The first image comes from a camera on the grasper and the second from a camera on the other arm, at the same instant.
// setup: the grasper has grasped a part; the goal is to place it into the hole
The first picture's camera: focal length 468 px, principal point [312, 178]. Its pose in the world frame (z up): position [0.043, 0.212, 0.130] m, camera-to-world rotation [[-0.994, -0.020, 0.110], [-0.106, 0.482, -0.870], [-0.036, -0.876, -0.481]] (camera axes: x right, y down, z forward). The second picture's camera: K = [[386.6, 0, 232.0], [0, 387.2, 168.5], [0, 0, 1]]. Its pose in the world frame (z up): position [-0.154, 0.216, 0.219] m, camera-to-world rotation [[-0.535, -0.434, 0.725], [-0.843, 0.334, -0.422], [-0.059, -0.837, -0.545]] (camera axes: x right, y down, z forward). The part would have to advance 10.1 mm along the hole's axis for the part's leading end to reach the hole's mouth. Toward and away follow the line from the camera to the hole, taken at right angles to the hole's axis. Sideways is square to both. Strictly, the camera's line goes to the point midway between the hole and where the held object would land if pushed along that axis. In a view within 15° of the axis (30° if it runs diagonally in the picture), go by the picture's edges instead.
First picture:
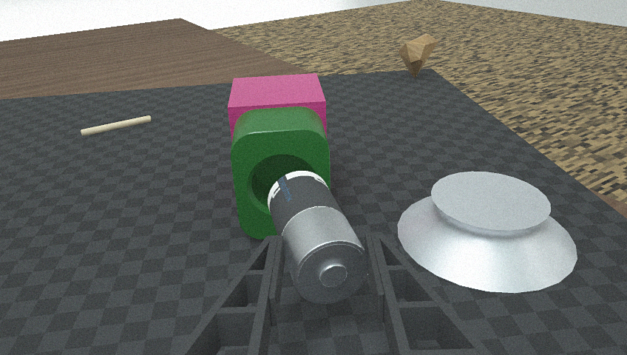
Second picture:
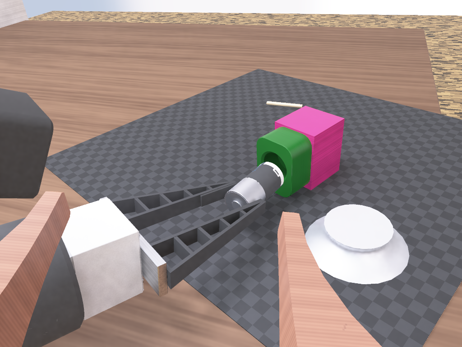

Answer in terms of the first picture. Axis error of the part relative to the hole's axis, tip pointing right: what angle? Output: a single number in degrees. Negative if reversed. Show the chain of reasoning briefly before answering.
Tip at [298, 198]
50 mm back along its center line: [332, 274]
If it were straight, that would be at [307, 277]
The difference has a component of 25.5 px right
At about 3.07 px/mm, that's 25.5 / 3.07 = 8.3 mm
Its rear end leans asin(8.3 / 50) = 10° that way, so its tip points left
=> -10
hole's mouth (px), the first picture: [282, 186]
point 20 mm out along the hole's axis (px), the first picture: [284, 211]
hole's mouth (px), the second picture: [273, 167]
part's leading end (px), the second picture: [271, 175]
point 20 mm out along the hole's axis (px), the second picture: [258, 176]
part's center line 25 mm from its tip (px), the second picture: [255, 189]
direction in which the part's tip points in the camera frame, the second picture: [0.60, -0.47, 0.65]
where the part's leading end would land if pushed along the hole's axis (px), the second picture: [278, 170]
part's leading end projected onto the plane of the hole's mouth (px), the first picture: [296, 186]

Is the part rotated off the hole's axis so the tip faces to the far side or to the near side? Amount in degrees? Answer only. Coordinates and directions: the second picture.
far side, 7°

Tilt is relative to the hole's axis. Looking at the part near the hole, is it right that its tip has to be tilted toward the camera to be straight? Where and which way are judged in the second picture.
Yes
